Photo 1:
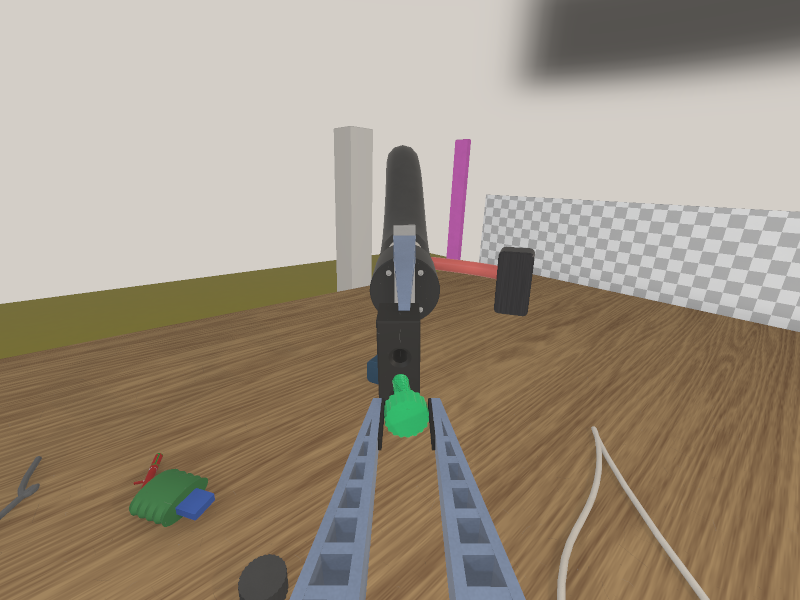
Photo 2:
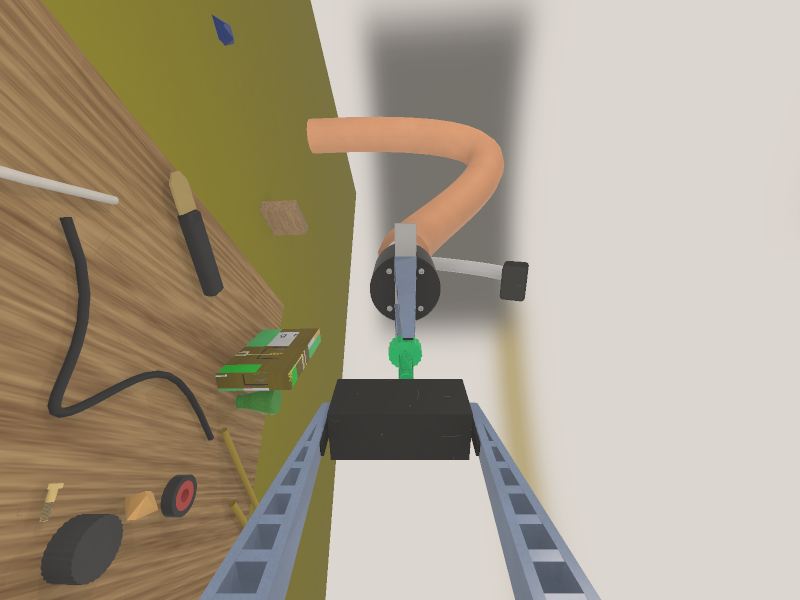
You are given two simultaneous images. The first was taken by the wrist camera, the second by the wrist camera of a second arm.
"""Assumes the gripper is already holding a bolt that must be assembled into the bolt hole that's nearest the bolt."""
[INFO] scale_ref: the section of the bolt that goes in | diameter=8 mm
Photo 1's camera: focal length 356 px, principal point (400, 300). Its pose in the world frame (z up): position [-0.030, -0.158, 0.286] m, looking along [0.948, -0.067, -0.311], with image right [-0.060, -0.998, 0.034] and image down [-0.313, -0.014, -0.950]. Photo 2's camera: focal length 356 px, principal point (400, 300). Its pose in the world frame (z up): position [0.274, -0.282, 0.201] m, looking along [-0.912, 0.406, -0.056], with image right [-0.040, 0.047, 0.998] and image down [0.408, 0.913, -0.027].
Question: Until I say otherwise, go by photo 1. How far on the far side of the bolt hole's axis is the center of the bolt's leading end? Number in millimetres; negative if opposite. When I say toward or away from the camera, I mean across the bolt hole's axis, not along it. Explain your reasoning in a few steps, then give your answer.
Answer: Photo 1: tip at (400, 380), bolt hole at (400, 357)
Photo 2: tip at (406, 380), bolt hole at (416, 397)
Let g be the gap along the axis, d the offset away from photo 1's camera, and s the offset to the right in photo 1
s ≈ 0.4 mm
In photo 1 it looks 11.2 mm out along the axis: 0.5 g + 0.87 d = 11.2
In photo 2 it looks -4.5 mm across the axis (right is positive): -1.0 d + 0.05 s = -4.5
Solving: g = 14.5 mm, d = 4.5 mm
Answer: 4.5
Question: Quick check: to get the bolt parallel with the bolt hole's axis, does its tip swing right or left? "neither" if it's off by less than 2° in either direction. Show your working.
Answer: Tip at (400, 380)
20 mm back along its center line: (404, 406)
If it were straight, that would be at (399, 405)
The difference has a component of 5.2 px right
At about 2.26 px/mm, that's 5.2 / 2.26 = 2.3 mm
Its rear end leans asin(2.3 / 20) = 7° that way, so its tip points left
Answer: right
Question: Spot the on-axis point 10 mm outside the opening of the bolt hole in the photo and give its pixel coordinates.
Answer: (399, 367)
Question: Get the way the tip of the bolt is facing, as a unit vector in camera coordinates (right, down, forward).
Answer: [-0.10, -0.36, 0.93]
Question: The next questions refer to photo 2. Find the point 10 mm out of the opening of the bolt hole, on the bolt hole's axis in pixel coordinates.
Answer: (415, 385)
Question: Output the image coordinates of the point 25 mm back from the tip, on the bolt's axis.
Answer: (405, 351)
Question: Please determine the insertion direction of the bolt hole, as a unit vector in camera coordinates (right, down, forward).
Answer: [0.00, 0.34, -0.94]
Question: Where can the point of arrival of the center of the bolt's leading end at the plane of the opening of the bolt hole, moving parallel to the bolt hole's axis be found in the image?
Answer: (406, 396)
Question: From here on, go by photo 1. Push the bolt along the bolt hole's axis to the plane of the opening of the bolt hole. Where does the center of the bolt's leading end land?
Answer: (400, 365)
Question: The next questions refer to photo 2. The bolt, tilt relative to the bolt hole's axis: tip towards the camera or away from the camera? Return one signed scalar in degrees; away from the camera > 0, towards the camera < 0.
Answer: 7
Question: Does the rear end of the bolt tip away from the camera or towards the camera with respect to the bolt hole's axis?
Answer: towards
